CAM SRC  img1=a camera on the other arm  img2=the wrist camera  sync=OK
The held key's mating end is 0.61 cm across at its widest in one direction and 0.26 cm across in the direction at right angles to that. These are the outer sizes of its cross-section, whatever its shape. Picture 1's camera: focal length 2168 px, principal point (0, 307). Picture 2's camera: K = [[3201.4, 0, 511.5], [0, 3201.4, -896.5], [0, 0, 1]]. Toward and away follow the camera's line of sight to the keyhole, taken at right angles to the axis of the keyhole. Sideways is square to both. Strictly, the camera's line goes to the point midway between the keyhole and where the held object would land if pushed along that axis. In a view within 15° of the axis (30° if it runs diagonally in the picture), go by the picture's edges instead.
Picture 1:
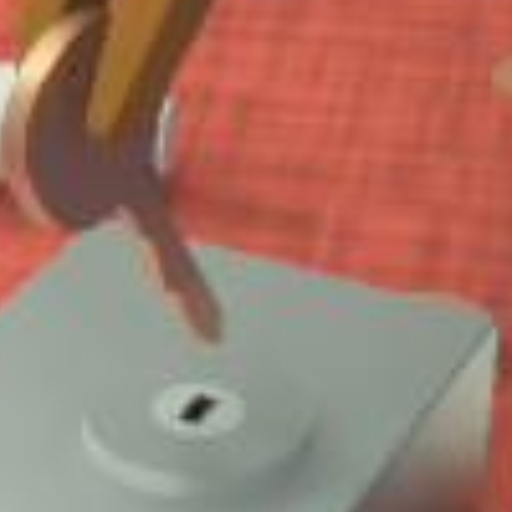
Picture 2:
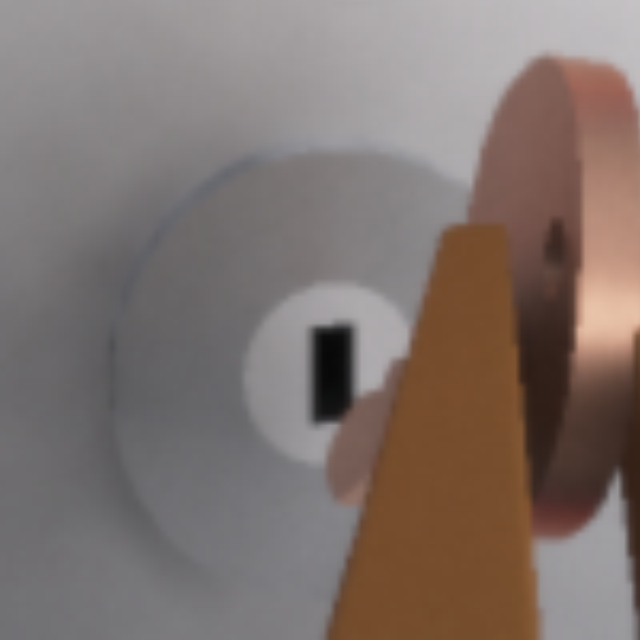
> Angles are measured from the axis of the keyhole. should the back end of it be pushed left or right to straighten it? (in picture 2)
left
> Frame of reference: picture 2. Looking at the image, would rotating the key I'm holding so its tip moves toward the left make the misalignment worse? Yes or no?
Yes
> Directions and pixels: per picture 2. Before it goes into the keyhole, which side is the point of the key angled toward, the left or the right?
It's angled toward the left.
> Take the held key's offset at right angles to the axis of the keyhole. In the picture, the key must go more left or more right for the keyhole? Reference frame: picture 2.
More right
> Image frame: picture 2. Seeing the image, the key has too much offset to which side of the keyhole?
The left
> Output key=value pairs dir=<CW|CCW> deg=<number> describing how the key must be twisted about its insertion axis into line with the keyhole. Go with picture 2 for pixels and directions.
dir=CCW deg=9
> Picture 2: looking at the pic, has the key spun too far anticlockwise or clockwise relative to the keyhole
clockwise
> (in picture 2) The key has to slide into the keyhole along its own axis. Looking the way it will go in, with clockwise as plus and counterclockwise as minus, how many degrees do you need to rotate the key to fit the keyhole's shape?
-9°
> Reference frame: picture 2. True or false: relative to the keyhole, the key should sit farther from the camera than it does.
False
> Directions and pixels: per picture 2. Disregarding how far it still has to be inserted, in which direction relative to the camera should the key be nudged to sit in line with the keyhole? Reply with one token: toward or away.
toward
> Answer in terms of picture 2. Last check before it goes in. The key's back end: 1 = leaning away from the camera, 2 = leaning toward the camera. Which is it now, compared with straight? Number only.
2
